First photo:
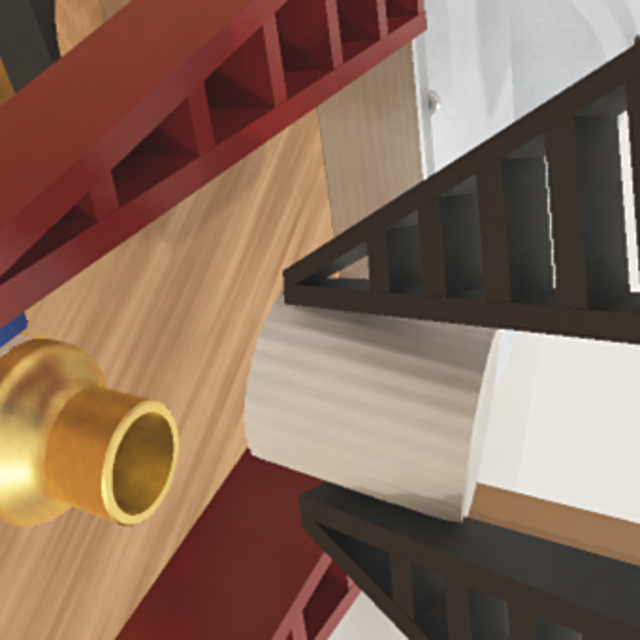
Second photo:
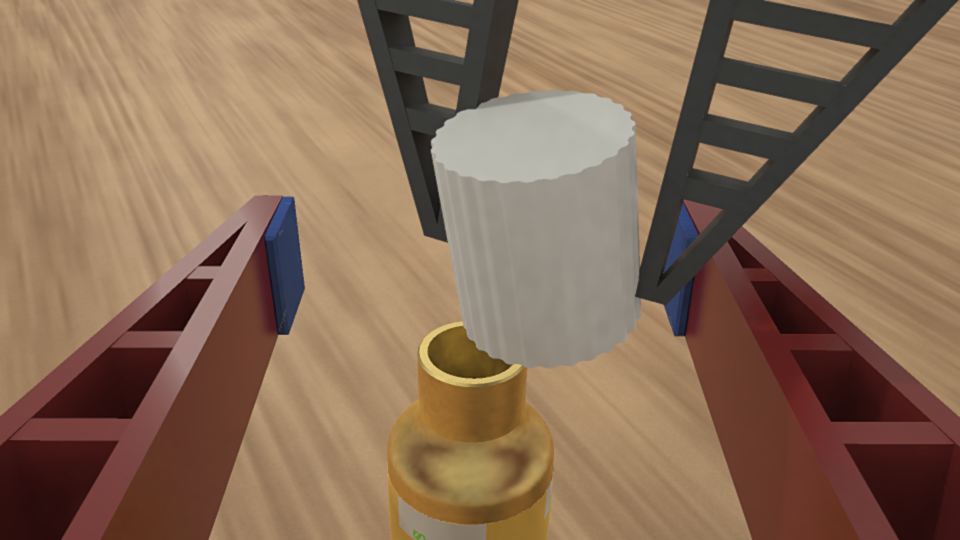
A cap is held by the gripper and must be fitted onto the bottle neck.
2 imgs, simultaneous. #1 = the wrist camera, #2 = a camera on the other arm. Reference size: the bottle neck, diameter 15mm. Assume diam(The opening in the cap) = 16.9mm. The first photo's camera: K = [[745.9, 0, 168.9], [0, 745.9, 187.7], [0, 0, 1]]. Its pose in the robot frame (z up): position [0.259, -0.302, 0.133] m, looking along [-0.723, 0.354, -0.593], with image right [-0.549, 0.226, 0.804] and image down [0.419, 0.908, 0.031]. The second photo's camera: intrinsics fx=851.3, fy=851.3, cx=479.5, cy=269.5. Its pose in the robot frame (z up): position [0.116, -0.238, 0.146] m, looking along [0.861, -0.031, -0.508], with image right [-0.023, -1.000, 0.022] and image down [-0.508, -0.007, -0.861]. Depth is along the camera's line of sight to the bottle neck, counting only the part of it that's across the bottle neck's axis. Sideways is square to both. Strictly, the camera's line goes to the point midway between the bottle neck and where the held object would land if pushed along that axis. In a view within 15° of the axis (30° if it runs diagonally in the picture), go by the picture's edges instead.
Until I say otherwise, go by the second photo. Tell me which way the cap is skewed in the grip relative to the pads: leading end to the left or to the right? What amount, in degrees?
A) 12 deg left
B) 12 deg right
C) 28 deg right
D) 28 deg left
B
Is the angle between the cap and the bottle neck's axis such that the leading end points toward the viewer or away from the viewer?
away
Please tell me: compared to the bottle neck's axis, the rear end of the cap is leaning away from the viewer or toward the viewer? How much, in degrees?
toward, 5 deg
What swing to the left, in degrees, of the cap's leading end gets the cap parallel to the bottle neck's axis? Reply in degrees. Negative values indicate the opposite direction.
9
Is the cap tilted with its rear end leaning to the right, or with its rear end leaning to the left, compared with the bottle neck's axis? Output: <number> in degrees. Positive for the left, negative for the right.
9
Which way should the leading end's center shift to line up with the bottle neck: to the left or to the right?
left
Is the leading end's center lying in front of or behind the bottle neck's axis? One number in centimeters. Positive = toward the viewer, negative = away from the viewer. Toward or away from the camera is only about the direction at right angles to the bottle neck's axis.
1.10
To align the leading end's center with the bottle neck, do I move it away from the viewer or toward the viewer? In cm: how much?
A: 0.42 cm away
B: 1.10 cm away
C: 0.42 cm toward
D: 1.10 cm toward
B
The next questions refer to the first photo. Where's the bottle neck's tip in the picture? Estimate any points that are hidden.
(144, 462)
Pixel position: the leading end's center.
(279, 369)
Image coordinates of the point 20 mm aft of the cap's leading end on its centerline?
(457, 418)
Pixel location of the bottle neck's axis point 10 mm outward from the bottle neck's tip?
(212, 484)
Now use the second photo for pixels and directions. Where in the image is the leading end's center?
(550, 308)
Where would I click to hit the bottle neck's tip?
(472, 350)
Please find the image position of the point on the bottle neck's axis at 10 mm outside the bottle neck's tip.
(474, 287)
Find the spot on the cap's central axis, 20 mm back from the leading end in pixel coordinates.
(533, 153)
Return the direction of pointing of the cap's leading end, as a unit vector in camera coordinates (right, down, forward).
[0.13, 0.82, 0.56]
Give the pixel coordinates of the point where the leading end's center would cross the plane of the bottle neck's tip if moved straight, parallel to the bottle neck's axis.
(543, 407)
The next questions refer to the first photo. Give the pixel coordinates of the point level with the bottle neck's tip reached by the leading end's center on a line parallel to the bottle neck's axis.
(180, 349)
